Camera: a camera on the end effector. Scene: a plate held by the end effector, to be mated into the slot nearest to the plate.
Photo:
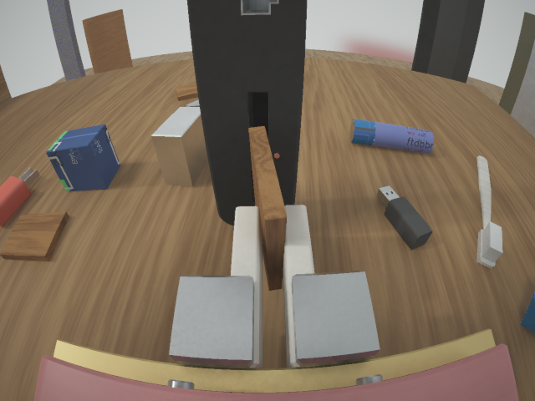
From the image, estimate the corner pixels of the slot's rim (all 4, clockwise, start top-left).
(247, 92), (268, 92), (268, 203), (253, 202)
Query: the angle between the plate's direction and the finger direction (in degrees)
9°
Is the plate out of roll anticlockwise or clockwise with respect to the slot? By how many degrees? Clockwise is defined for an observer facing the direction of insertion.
anticlockwise, 1°
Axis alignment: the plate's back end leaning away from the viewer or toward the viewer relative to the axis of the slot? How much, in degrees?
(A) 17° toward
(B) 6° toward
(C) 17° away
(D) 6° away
D
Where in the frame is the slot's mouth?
(259, 155)
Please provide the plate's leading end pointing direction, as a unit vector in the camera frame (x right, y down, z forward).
[-0.15, -0.77, 0.62]
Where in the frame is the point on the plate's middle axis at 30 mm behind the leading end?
(272, 248)
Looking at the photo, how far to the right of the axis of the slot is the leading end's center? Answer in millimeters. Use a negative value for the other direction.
1.0
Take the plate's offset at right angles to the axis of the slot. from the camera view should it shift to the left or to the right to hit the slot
to the left
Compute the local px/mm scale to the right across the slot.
2.7
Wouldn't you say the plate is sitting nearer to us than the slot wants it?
No
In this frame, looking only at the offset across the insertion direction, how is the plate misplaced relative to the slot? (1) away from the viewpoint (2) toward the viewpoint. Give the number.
1
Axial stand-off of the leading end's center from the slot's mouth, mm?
3.7 mm
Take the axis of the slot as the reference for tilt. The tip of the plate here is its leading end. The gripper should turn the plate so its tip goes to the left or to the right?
So the tip goes to the right.
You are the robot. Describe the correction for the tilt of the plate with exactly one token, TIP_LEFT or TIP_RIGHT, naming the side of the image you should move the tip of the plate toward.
TIP_RIGHT
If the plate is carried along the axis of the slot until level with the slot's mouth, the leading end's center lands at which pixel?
(260, 172)
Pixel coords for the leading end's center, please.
(259, 178)
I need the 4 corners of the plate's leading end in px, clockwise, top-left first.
(248, 127), (264, 125), (267, 214), (256, 215)
